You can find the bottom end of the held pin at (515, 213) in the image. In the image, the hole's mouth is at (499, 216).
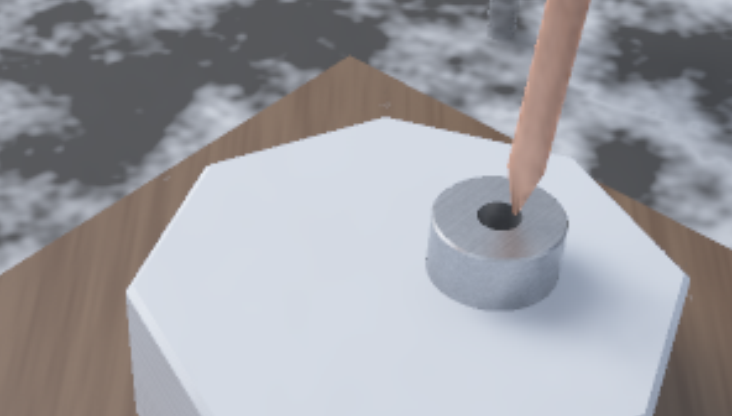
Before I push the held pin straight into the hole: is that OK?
No. Swing the held pin's top 4.0° left, pivoting on its tip. Move the held pin 2 mm left. Then push it straight in.
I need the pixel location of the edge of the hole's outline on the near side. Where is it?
(497, 230)
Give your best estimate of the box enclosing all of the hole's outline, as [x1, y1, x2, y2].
[477, 202, 522, 230]
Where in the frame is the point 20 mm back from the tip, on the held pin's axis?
(543, 102)
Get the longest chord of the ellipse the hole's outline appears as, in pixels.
46
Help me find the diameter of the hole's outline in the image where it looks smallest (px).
28
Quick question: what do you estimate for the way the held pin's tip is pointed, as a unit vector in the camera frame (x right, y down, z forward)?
[-0.08, 0.60, 0.80]
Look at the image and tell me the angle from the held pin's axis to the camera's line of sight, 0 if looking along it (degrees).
51.3
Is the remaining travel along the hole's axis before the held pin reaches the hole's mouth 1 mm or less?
Yes
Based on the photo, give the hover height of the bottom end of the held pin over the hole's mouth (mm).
1
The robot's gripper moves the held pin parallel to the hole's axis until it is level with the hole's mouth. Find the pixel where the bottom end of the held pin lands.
(514, 216)
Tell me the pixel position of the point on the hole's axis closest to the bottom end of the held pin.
(500, 212)
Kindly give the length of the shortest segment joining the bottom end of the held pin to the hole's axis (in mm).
2
